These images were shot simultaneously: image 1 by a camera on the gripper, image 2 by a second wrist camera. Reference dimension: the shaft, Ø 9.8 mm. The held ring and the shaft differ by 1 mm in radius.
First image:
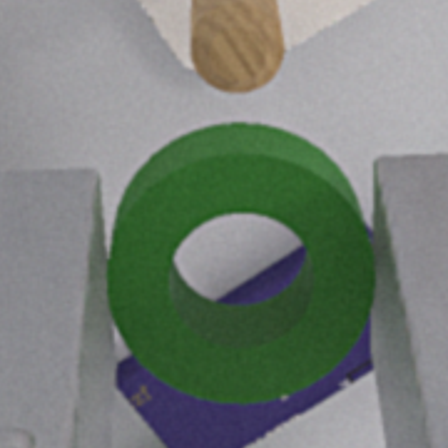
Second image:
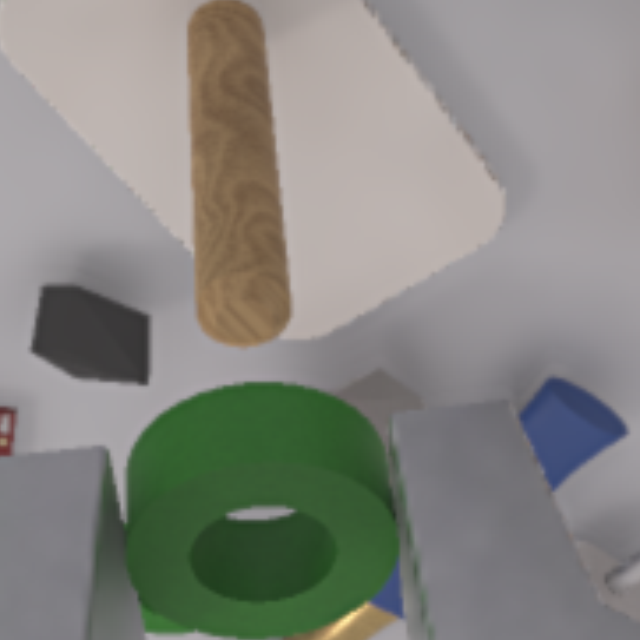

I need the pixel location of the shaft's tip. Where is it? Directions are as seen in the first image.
(237,54)
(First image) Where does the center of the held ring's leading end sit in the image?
(239,242)
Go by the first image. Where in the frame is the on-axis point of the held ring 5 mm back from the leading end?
(240,263)
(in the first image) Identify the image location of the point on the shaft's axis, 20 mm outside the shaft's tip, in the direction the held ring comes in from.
(242,119)
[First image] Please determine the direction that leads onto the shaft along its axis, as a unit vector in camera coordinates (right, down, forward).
[-0.08, -0.35, 0.93]
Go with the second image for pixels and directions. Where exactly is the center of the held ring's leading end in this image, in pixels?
(257,473)
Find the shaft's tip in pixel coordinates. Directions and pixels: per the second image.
(244,322)
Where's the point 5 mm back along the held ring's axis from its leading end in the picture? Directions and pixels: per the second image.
(260,518)
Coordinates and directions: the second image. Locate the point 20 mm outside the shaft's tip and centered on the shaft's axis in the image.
(254,461)
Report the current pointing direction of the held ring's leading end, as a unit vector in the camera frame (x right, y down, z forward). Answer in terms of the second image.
[-0.10, -0.71, 0.70]
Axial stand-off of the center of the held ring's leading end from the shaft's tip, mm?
29.7 mm
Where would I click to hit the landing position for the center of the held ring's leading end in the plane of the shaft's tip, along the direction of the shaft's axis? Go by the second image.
(242,259)
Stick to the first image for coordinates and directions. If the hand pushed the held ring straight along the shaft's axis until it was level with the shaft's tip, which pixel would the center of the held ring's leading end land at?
(233,127)
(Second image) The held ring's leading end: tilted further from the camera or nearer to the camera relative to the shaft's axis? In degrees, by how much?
3 degrees nearer
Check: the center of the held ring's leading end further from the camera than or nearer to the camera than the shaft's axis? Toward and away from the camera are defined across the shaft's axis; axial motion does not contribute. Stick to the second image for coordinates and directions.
nearer
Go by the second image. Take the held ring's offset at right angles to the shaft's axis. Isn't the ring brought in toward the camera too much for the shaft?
Yes
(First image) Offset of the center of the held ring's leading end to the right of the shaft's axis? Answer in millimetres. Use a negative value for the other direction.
-0.9
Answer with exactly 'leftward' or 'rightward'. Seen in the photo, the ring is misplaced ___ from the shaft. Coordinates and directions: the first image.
leftward
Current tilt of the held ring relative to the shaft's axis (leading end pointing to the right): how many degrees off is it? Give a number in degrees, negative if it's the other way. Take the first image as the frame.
0
